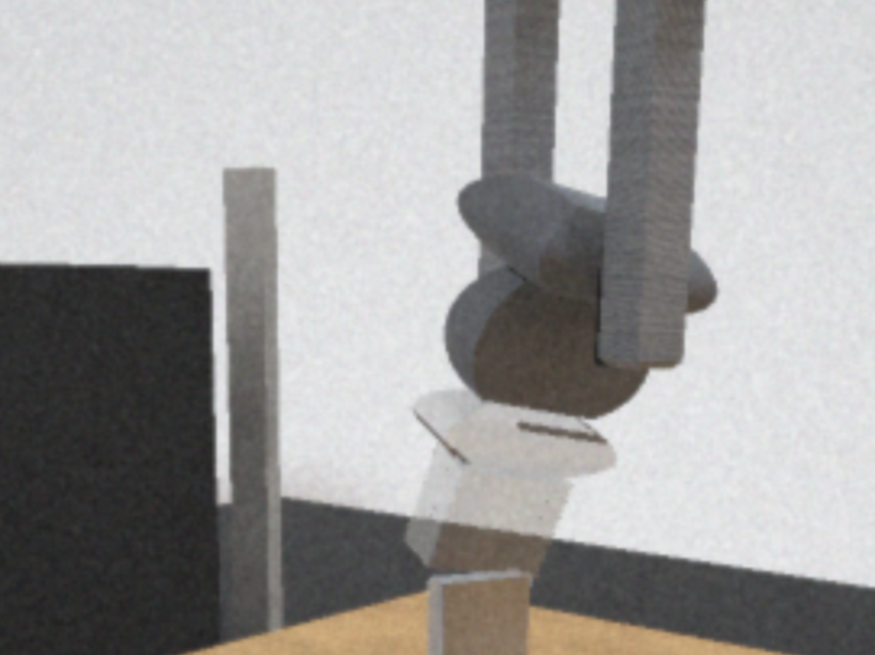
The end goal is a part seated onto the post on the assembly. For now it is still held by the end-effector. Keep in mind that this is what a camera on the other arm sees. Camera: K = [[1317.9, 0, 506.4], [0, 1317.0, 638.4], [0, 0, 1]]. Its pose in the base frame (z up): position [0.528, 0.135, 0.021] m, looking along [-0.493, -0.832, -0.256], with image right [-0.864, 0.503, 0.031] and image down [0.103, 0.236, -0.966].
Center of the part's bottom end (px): (470, 558)
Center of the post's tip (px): (480, 576)
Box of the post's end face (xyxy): [426, 569, 532, 584]
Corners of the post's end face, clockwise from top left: (426, 577), (516, 569), (532, 575), (442, 584)
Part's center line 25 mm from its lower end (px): (512, 446)
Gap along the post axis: 4.5 mm
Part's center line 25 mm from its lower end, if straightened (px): (473, 433)
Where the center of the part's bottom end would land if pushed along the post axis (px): (470, 580)
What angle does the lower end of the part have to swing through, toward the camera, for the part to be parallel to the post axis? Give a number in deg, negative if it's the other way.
11.8
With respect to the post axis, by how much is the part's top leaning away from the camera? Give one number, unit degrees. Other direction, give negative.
-11.8
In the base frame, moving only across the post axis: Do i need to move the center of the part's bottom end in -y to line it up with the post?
Yes
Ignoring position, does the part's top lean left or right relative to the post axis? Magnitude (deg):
Right, 17.7°
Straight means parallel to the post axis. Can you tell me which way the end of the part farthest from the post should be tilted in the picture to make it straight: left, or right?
Left
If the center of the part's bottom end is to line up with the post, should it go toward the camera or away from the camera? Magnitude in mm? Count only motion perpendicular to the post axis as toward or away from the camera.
Unclear from this view: somewhere between 8.0 mm toward and 6.0 mm away. A closer look or another angle would help.
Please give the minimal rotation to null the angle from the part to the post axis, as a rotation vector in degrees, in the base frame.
[19, 10, 0]
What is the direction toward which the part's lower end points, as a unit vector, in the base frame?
[0.17, -0.32, -0.93]
